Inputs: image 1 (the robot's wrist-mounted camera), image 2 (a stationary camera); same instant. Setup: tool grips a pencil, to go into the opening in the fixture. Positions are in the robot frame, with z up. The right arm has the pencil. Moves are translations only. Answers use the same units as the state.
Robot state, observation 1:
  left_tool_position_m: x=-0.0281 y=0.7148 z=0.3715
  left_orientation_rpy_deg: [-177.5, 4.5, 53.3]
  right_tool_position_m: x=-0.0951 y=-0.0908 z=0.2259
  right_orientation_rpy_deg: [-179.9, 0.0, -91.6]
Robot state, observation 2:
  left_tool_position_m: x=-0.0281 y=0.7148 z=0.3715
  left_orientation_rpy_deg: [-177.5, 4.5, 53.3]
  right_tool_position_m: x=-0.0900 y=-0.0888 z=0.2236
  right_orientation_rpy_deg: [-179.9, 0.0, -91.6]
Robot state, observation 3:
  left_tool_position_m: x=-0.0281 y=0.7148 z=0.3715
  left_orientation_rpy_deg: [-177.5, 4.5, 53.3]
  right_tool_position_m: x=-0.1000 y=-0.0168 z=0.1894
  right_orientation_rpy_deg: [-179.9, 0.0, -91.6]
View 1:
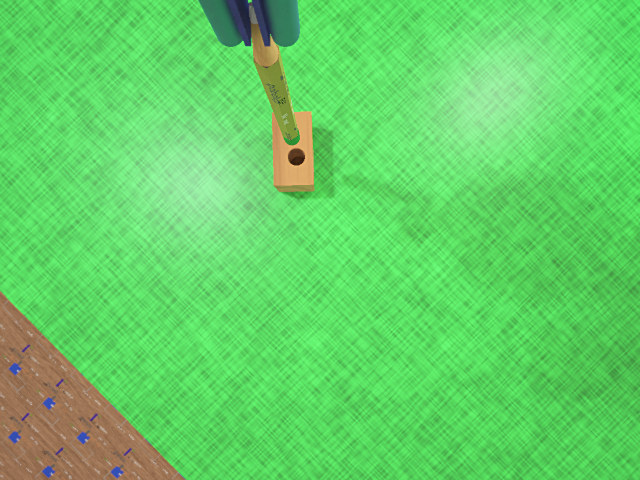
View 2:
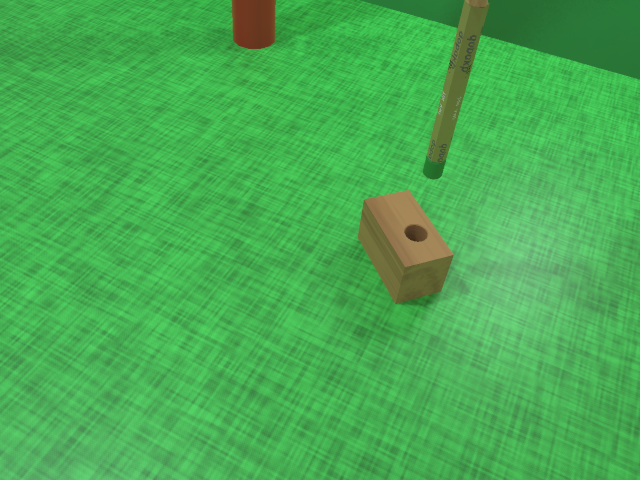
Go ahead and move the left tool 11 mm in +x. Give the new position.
x=-0.0171 y=0.7148 z=0.3715
